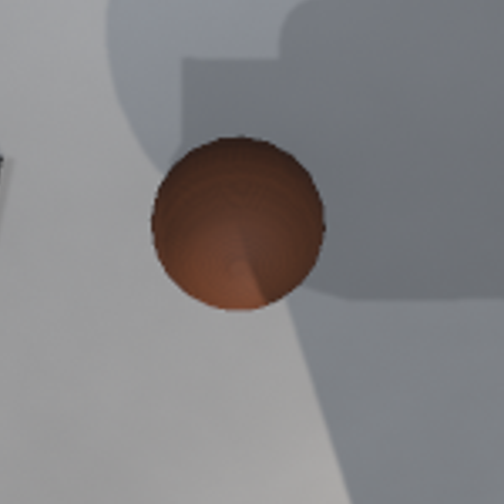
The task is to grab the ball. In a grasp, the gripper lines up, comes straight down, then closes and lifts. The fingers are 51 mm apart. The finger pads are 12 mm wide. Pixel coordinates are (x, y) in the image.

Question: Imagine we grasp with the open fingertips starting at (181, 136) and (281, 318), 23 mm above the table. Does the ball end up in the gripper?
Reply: Yes
